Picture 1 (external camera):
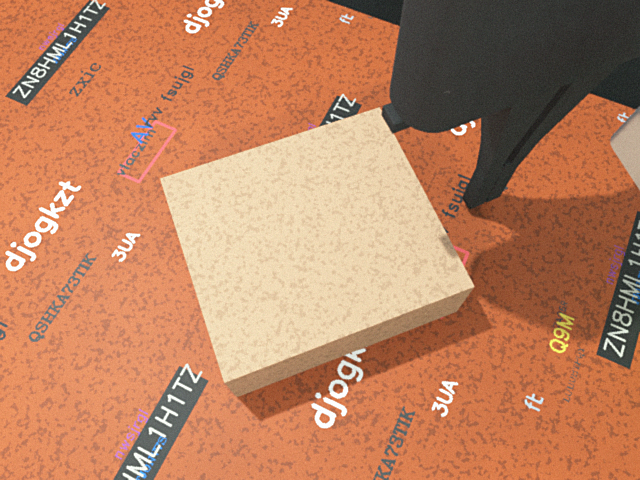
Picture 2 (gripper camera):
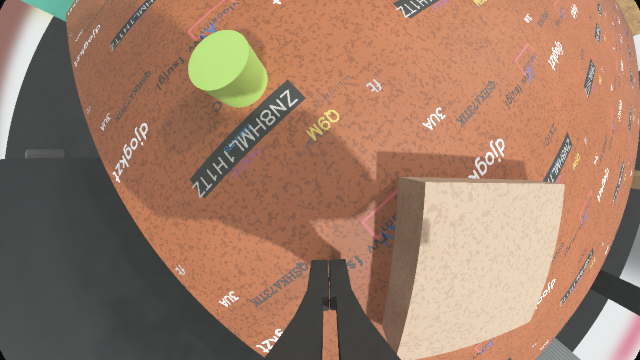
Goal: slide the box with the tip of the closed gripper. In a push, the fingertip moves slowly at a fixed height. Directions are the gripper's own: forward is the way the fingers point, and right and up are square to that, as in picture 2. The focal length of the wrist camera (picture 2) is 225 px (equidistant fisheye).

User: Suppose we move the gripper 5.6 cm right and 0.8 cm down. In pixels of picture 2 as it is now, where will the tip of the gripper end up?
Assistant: (423, 269)

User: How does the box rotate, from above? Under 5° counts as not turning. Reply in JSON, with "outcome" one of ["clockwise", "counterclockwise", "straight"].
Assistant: {"outcome": "straight"}
